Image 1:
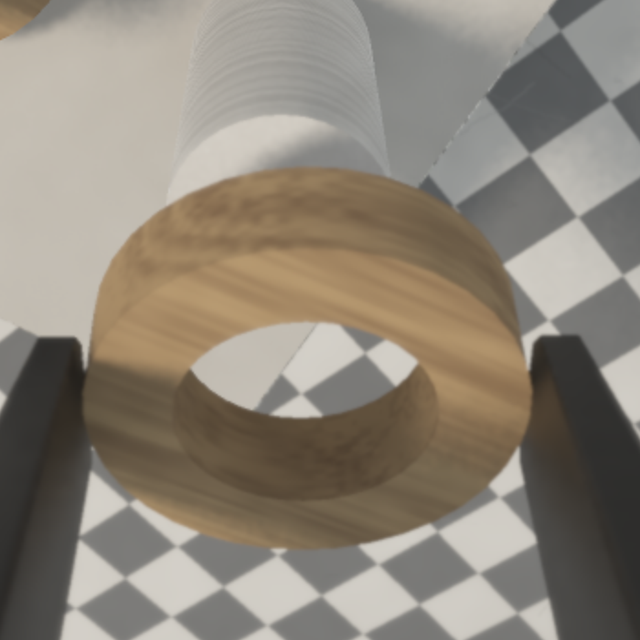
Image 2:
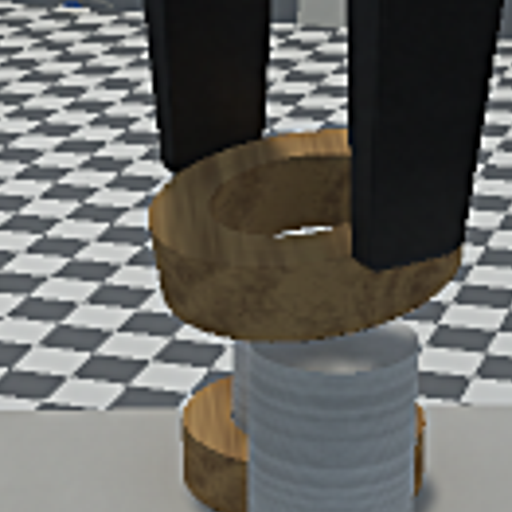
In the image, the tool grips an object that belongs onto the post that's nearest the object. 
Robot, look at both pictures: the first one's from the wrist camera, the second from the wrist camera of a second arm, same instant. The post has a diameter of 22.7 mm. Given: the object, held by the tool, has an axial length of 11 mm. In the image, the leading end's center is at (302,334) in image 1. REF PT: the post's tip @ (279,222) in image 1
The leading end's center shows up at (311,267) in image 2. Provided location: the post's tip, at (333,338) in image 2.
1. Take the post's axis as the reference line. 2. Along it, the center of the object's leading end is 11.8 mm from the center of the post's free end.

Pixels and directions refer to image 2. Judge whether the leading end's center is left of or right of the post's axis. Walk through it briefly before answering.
Leading end at (311,267), post at (333,338)
Gap along the axis ≈ 11.8 mm
Pushed straight on, it lands at (309,352)
Its miss has a component of 23.7 px left
Scale that way ≈ 7.61 px/mm
Offset = 23.7 / 7.61 = 3.1 mm
So: Left

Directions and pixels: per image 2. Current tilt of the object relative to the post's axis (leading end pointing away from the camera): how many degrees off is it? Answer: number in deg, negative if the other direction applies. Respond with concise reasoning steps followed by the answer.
Leading end at (311,267)
10 mm back along its center line: (300,197)
If it were straight, that would be at (312,193)
The difference has a component of 2.9 px towards the camera
At about 2.5 px/mm, that's 2.9 / 2.5 = 1.2 mm
Its back end leans asin(1.2 / 10) = 7° that way, so its leading end points away from the camera
So: 7

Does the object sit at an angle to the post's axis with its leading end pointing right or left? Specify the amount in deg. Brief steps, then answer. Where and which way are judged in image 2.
Leading end at (311,267)
10 mm back along its center line: (300,197)
If it were straight, that would be at (312,193)
The difference has a component of 11.8 px left
At about 7.93 px/mm, that's 11.8 / 7.93 = 1.5 mm
Its back end leans asin(1.5 / 10) = 9° that way, so its leading end points right
So: Right, 9°

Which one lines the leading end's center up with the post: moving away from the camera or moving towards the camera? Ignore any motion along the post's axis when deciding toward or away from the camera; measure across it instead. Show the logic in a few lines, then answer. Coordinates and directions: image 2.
Image 2: leading end at (311,267), post at (333,338)
Image 1: leading end at (302,334), post at (279,222)
Let g be the gap along the axis, d the offset away from image 2's camera, and s the offset to the right in image 2
s ≈ -3.1 mm
In image 2 it looks 9.1 mm out along the axis: 0.92 g + 0.38 d = 9.1
In image 1 it looks 2.2 mm across the axis (right is positive): -0.81 d + 0.58 s = 2.2
Solving: g = 11.9 mm, d = -4.9 mm
So: Away
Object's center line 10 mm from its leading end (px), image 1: (304,412)
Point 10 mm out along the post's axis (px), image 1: (279,274)
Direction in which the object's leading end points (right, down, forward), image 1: [0.04, -0.73, 0.68]
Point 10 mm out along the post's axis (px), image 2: (335,268)
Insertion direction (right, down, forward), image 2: [0.00, 0.93, 0.36]
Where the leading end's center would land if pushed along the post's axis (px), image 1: (301,269)
